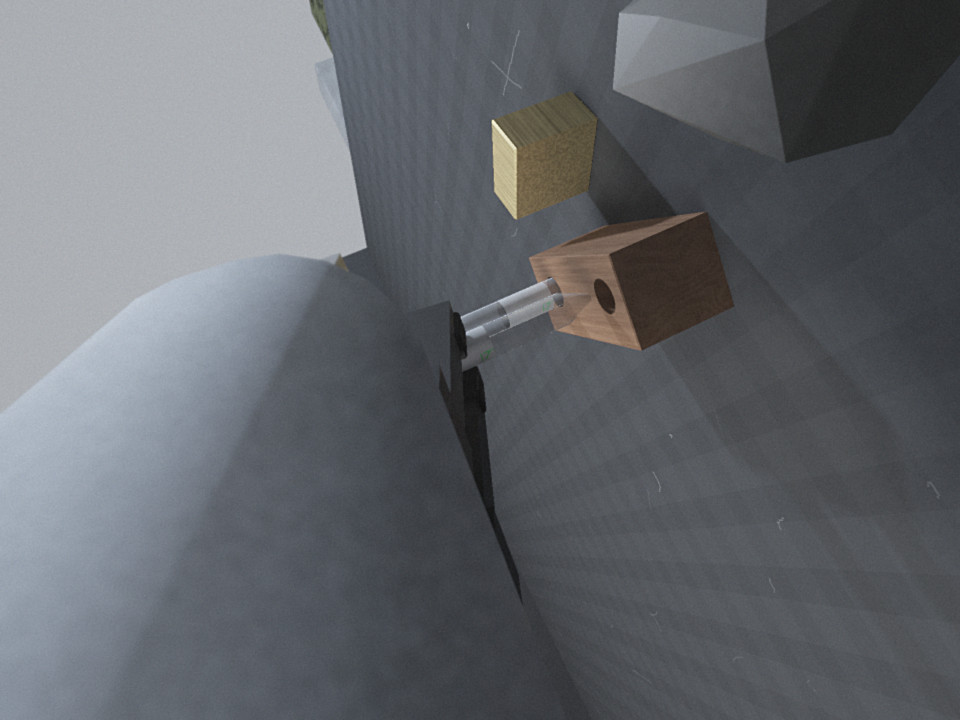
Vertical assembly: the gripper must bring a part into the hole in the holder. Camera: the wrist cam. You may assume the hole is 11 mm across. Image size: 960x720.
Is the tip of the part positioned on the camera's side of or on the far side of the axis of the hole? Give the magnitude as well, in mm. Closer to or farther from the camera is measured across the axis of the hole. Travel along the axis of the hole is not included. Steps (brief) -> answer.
Leading end at (589, 297), hole at (604, 296)
Gap along the axis ≈ 1.7 mm
Pushed straight in, it lands at (594, 295)
Its miss has a component of 8.8 px away from the camera
Scale that way ≈ 1.42 px/mm
Offset = 8.8 / 1.42 = 6.2 mm
Answer: Far side, 6.2 mm
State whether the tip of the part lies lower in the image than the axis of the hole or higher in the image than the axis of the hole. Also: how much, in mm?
Higher, 1.6 mm
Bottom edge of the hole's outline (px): (612, 314)
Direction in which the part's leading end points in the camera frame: [0.90, -0.40, 0.17]
